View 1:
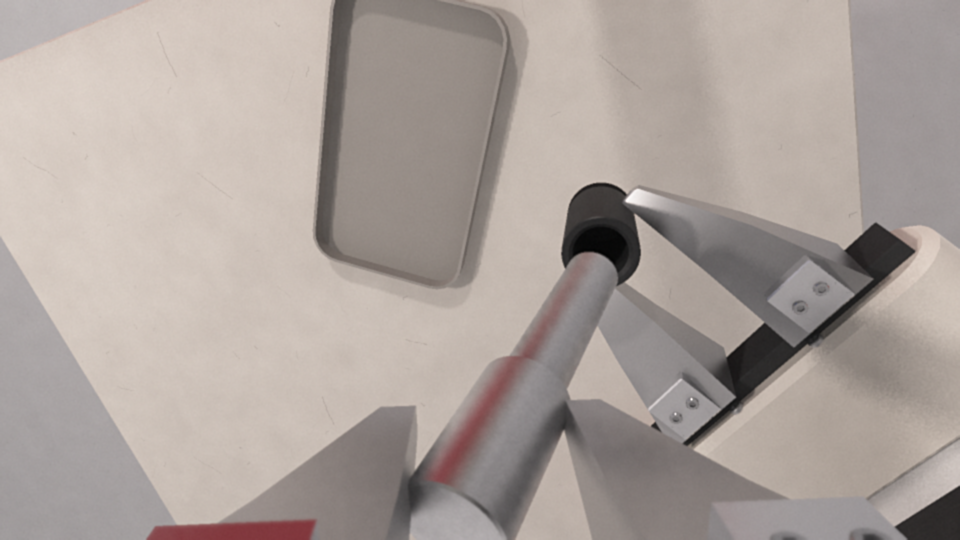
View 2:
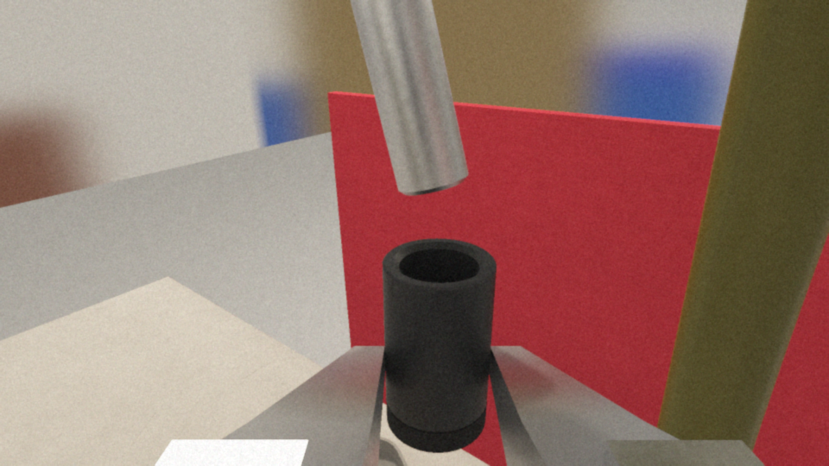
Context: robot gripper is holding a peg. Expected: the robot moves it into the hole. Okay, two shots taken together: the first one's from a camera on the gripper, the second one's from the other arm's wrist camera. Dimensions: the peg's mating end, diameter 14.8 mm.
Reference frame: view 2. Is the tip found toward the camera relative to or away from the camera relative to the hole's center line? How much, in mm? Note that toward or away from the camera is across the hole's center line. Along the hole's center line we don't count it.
away, 2 mm
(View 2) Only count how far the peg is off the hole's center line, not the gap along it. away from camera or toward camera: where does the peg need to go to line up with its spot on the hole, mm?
toward camera, 2 mm
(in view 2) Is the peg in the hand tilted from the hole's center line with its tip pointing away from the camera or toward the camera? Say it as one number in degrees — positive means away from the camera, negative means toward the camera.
-7
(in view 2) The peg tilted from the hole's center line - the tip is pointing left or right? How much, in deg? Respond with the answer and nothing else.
right, 14°
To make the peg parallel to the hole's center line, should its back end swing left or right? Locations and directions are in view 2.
right
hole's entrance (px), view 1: (600, 254)
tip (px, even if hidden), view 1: (592, 273)
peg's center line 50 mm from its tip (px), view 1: (533, 380)
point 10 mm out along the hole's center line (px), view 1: (600, 266)
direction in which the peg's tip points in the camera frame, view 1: [0.41, -0.46, 0.78]
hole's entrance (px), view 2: (439, 260)
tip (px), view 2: (434, 186)
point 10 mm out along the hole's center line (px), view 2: (440, 217)
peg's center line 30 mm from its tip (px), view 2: (398, 34)
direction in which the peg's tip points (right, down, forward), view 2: [0.24, 0.94, 0.26]
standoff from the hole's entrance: 16 mm
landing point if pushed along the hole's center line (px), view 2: (433, 256)
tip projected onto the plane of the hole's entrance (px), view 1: (593, 253)
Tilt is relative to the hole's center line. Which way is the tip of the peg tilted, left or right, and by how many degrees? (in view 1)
Right, 14 degrees
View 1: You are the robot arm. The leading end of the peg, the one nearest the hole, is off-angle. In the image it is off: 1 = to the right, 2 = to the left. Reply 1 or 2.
1
